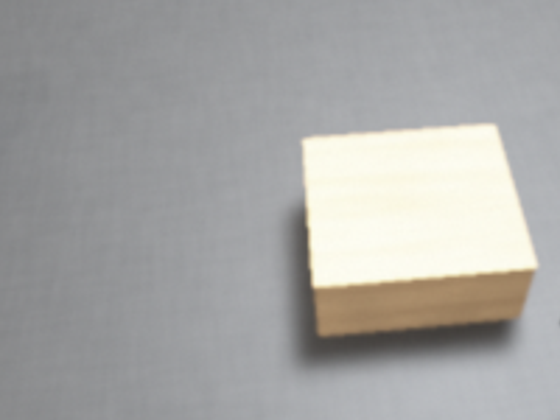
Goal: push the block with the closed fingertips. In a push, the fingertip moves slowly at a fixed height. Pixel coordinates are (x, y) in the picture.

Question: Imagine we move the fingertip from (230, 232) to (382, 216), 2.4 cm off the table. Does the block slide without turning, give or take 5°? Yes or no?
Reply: Yes
